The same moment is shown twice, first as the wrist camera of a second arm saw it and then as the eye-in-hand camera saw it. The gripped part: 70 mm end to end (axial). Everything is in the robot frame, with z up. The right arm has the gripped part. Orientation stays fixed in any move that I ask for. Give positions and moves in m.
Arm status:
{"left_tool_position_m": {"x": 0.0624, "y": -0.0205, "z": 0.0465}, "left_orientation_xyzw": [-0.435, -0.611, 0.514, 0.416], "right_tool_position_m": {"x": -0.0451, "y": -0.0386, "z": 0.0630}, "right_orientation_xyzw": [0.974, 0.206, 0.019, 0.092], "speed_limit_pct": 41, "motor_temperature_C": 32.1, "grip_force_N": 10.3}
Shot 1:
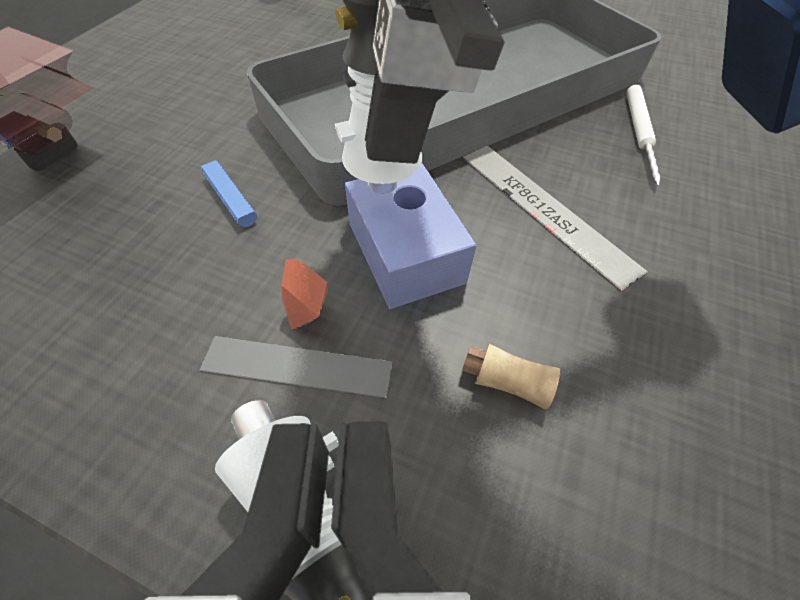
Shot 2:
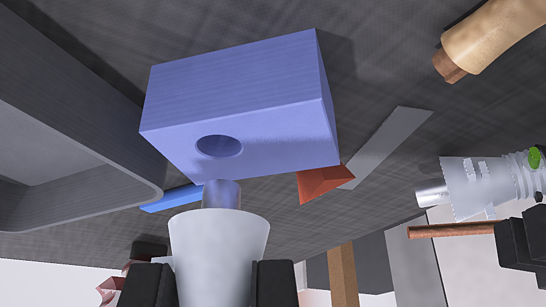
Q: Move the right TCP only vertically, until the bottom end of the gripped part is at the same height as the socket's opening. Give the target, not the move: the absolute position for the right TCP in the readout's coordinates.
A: {"x": -0.0451, "y": -0.0386, "z": 0.0550}
